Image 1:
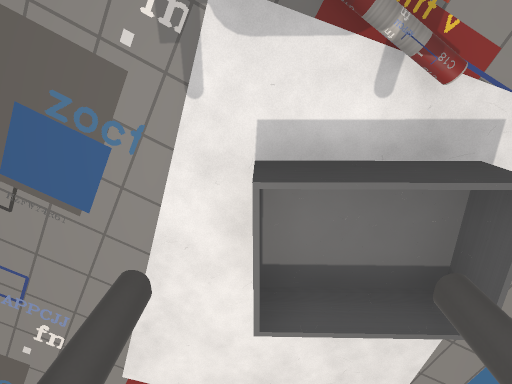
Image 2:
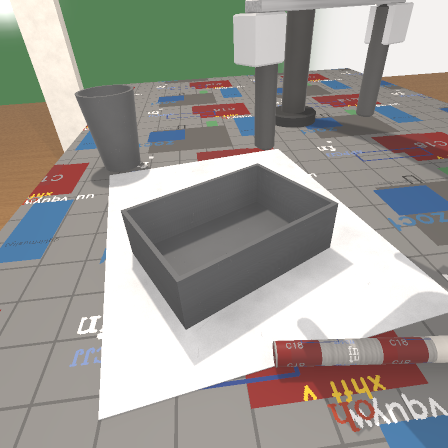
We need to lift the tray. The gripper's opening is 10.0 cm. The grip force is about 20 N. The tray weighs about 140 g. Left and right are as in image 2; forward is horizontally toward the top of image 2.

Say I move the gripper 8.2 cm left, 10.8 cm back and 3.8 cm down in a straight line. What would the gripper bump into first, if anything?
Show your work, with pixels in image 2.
Path of the gripper's tip: (319, 129) to (213, 263)
Height above the table: 11.4 cm to 7.6 cm
Nothing is in the way.
Answer: Nothing
